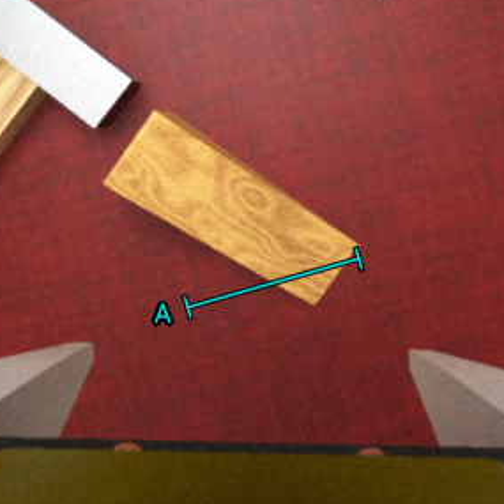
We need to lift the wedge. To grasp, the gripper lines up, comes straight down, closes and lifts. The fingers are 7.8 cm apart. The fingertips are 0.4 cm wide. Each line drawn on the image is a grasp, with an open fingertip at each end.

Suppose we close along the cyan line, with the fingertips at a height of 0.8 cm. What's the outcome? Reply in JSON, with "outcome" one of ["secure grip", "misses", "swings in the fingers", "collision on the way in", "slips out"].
{"outcome": "slips out"}
